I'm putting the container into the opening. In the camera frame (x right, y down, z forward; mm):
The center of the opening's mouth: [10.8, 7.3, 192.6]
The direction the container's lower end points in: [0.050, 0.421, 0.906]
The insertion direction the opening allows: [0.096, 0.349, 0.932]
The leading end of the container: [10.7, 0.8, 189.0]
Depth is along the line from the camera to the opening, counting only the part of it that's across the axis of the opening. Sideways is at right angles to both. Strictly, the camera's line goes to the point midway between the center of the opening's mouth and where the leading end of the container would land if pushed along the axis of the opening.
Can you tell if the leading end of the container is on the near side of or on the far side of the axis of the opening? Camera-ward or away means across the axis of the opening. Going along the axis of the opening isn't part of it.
far side

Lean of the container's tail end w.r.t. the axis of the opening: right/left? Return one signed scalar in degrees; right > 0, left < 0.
3

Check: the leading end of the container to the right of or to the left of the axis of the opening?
right

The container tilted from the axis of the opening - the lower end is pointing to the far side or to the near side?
near side
